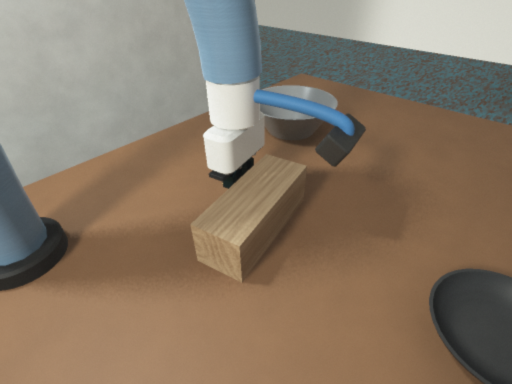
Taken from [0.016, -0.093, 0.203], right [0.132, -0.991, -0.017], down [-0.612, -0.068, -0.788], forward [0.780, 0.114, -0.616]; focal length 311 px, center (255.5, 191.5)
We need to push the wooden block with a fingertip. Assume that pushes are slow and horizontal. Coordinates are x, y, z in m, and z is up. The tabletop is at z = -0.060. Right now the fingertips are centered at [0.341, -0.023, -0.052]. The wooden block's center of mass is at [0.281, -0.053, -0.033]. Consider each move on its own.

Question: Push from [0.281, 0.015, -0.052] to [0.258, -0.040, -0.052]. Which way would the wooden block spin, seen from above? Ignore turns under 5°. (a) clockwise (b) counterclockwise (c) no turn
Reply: b

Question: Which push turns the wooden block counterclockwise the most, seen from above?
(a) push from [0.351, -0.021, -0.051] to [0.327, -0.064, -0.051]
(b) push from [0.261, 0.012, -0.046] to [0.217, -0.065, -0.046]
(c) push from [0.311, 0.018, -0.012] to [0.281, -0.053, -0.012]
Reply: (b)

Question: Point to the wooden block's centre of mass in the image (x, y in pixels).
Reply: [255, 210]

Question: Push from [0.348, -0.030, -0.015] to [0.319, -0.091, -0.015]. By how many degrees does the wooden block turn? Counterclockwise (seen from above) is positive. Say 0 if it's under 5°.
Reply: -33

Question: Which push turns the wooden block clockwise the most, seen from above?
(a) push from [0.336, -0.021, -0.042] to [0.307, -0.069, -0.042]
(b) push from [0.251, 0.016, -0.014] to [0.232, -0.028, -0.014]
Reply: (a)

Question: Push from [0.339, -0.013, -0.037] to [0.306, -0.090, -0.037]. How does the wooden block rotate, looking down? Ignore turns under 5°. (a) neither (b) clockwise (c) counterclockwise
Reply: b

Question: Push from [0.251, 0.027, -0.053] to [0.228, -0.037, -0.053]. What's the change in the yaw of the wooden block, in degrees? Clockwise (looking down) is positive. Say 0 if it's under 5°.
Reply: -25

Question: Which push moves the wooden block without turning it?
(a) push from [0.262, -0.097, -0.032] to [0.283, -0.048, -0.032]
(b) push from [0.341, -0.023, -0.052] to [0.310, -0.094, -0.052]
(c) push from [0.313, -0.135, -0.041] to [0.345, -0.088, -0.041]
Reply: (a)

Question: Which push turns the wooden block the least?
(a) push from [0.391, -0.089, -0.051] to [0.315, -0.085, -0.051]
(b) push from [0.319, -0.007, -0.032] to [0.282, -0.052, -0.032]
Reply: (b)
